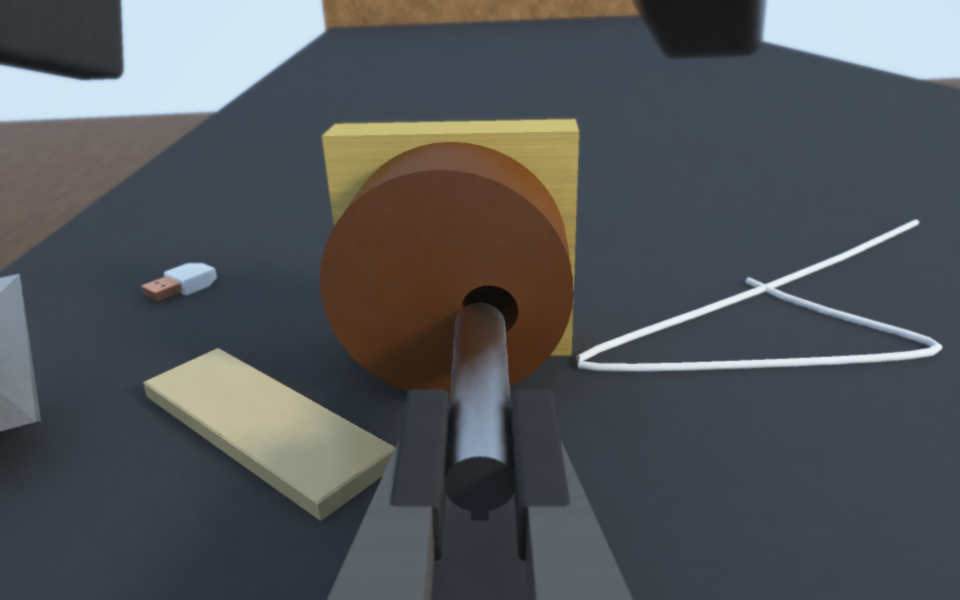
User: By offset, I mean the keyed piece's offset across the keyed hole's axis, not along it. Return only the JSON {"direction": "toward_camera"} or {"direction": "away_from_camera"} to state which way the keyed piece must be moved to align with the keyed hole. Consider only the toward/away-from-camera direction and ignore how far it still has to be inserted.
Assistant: {"direction": "toward_camera"}
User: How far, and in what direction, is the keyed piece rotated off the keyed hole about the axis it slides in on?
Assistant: 2 degrees clockwise
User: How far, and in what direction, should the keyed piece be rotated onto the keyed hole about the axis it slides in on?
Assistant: 2 degrees counterclockwise
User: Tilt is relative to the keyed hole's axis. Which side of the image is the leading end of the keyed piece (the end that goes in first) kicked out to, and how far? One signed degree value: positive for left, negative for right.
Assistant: 3°
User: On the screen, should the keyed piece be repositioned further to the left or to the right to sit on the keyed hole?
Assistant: It should be repositioned further to the right.
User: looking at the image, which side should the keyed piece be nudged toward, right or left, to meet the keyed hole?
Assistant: right
